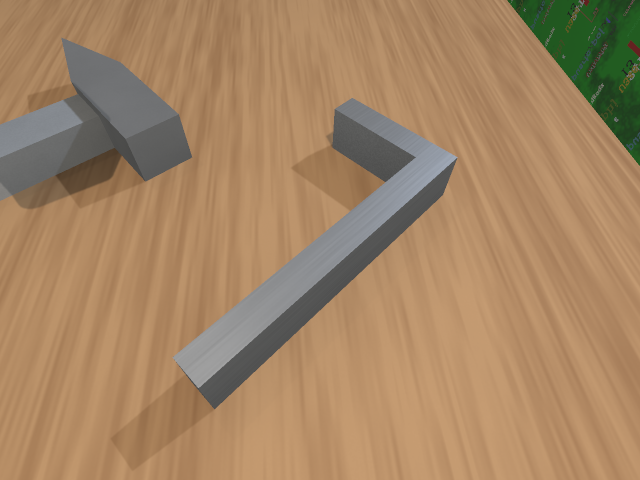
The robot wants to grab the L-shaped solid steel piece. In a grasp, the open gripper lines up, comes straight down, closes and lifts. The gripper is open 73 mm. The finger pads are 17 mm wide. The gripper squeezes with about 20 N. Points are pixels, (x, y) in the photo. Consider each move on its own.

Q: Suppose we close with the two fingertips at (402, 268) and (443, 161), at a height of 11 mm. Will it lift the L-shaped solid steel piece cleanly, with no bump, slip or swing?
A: No

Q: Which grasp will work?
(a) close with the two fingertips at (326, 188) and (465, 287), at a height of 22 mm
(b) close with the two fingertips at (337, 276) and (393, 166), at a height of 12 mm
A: (a)

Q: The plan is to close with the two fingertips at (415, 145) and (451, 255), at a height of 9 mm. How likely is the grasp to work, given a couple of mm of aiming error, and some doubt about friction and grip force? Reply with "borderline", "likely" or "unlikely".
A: unlikely
